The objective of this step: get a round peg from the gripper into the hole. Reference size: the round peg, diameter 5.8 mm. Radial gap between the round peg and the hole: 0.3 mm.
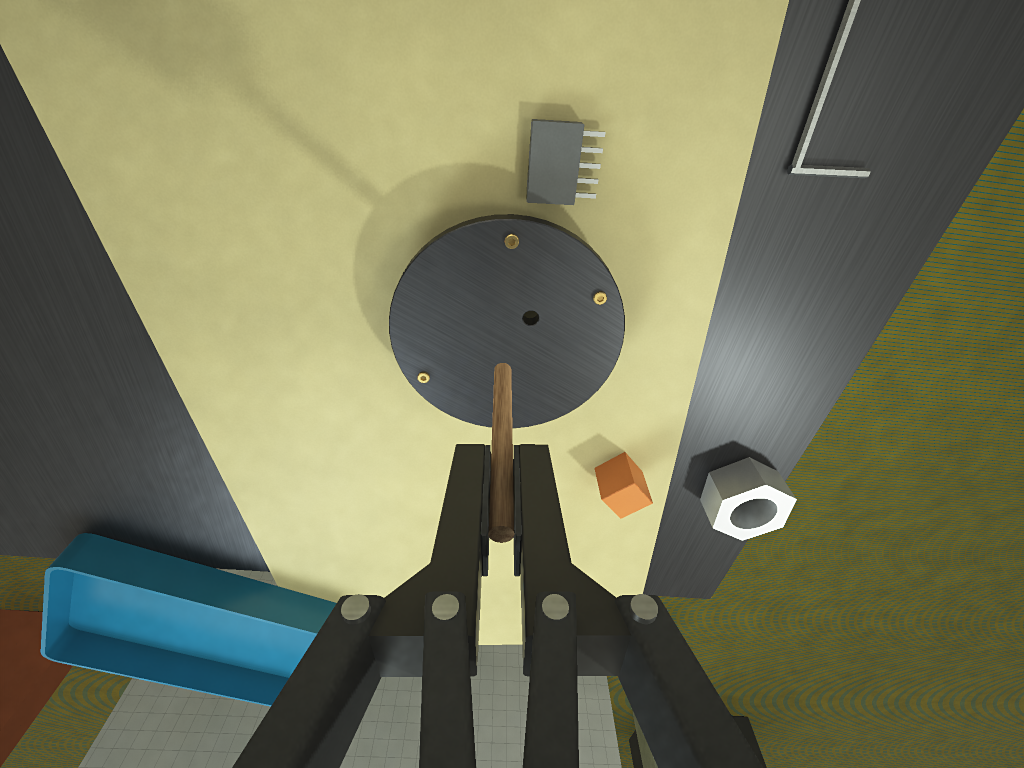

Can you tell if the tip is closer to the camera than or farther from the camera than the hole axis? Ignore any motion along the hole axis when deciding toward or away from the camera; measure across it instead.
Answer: Farther

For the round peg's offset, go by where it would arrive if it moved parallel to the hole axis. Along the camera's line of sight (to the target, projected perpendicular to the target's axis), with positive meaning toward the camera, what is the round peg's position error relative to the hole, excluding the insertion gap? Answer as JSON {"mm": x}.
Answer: {"mm": -2.3}

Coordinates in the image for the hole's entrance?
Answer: (530, 318)

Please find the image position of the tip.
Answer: (502, 370)

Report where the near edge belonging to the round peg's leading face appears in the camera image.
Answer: (502, 362)

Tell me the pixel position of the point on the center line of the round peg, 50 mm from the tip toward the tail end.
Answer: (501, 477)

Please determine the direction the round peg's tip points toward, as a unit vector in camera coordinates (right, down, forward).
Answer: [-0.01, -0.57, 0.82]

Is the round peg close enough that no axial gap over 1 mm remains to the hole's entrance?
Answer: No

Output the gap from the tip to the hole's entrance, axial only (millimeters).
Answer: 33.1 mm

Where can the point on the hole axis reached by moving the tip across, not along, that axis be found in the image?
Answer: (535, 362)

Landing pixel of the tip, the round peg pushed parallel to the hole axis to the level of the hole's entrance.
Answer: (503, 324)
